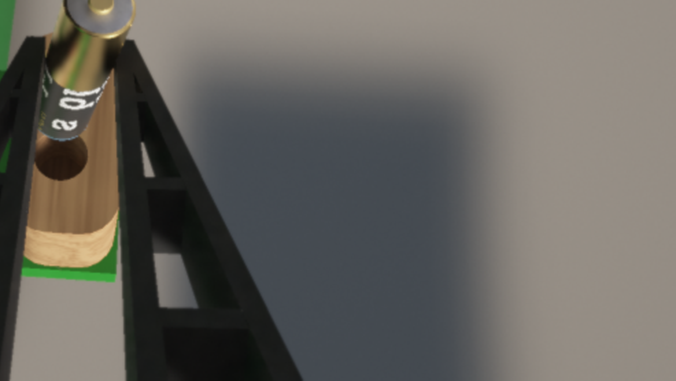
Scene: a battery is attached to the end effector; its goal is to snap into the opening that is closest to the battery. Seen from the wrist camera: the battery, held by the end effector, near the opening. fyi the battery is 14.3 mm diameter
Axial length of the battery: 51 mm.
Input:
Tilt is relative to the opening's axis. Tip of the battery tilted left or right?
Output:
Left
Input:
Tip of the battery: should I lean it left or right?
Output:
Right.
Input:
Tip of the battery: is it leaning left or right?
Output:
Left.
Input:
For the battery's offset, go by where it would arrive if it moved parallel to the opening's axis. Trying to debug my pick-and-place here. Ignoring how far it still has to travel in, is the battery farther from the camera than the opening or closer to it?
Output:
Closer
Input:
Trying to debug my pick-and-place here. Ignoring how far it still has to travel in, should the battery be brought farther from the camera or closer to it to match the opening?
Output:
Farther
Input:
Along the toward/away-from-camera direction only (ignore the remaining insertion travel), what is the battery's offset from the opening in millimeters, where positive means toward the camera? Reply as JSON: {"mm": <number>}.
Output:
{"mm": 3}
